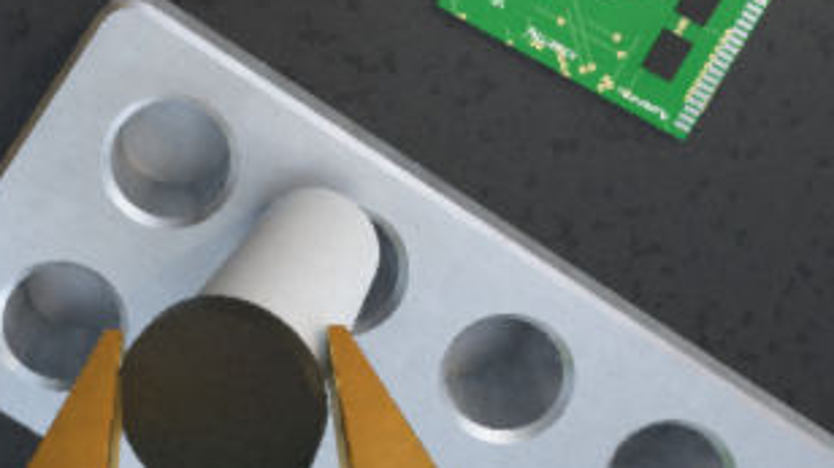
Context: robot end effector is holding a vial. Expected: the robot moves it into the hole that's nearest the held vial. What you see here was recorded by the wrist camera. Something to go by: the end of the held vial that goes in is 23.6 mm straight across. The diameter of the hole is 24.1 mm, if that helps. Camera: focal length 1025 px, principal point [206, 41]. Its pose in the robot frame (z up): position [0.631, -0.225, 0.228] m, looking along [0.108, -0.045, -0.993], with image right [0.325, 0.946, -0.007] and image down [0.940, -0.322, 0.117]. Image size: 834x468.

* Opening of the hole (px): [340, 271]
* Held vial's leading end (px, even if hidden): [318, 245]
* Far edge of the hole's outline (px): [359, 326]
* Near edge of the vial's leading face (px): [301, 193]
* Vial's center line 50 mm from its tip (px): [245, 363]
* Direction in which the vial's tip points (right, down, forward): [0.31, -0.15, 0.94]
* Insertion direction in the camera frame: [0.01, -0.12, 0.99]
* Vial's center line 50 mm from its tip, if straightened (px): [353, 356]
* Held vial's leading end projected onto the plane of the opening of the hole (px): [313, 232]

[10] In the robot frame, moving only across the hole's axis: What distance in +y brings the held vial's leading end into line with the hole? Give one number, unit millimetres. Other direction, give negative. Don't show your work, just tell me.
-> +3

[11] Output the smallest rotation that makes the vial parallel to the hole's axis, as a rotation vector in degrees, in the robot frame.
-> [-18, 3, 0]

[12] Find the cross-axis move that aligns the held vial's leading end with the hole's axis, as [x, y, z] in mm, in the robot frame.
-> [9.3, 2.5, 0.0]

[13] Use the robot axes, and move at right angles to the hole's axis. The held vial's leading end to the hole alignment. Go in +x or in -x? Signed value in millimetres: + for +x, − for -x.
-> +9

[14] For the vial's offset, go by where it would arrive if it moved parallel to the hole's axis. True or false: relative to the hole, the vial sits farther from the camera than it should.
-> False

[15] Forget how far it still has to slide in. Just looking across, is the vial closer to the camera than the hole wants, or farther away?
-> closer

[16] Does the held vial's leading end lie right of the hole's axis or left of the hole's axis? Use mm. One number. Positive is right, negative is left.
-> -2

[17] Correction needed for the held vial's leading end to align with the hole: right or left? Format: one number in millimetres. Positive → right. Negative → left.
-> +2

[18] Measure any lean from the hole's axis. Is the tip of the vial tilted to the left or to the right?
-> The tip is tilted to the right.

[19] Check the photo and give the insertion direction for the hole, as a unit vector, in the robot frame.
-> [0.00, 0.00, -1.00]
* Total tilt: 18 degrees
